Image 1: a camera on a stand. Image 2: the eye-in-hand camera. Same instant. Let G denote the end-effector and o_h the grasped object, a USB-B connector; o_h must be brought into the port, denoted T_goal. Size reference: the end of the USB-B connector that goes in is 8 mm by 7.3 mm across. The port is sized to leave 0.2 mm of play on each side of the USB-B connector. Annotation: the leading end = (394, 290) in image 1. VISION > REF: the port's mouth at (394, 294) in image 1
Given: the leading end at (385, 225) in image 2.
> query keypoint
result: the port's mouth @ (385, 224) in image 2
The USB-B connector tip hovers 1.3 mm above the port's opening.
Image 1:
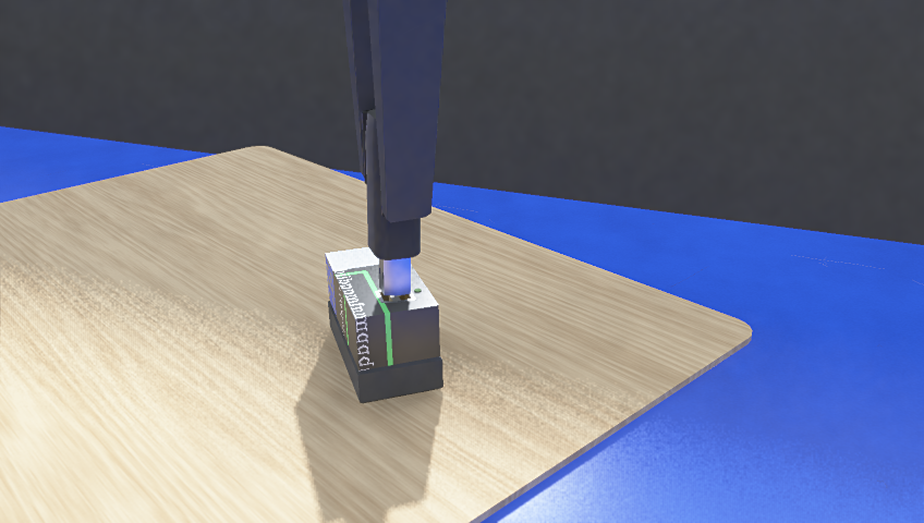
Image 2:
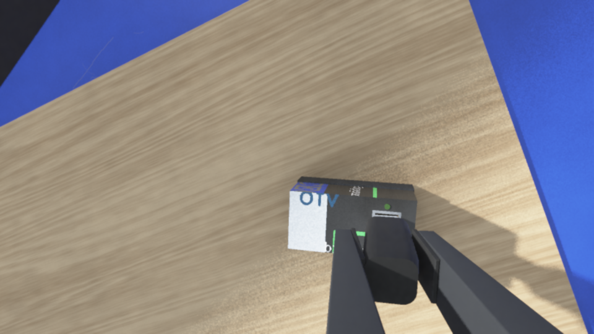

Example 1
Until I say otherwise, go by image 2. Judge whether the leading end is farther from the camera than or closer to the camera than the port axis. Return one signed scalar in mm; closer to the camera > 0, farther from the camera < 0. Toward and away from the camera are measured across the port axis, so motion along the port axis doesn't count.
-0.1

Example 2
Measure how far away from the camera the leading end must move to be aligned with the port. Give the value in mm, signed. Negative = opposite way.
-0.1

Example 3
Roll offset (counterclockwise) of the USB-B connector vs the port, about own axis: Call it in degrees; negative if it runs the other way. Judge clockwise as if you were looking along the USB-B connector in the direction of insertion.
1

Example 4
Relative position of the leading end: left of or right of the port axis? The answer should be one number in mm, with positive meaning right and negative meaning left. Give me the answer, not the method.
-0.1

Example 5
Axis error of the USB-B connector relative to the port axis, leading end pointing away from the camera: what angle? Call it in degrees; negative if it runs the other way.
2

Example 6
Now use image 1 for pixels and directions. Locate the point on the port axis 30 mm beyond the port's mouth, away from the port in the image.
(389, 192)

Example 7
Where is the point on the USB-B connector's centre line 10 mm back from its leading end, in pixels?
(394, 257)

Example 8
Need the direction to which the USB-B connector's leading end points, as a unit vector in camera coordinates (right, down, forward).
[-0.02, 0.92, 0.39]

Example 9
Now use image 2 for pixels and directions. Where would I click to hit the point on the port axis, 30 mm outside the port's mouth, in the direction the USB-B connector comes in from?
(388, 255)

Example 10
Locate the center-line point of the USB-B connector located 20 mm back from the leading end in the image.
(387, 242)

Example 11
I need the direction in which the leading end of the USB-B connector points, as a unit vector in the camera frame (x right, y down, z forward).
[0.18, -0.12, 0.98]

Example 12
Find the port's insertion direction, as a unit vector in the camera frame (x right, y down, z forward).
[0.18, -0.16, 0.97]

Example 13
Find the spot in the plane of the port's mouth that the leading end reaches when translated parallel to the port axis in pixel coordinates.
(385, 224)

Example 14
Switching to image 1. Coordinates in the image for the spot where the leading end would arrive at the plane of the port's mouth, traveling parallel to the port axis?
(394, 294)

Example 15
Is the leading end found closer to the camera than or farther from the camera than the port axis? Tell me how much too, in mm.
0.1 mm farther
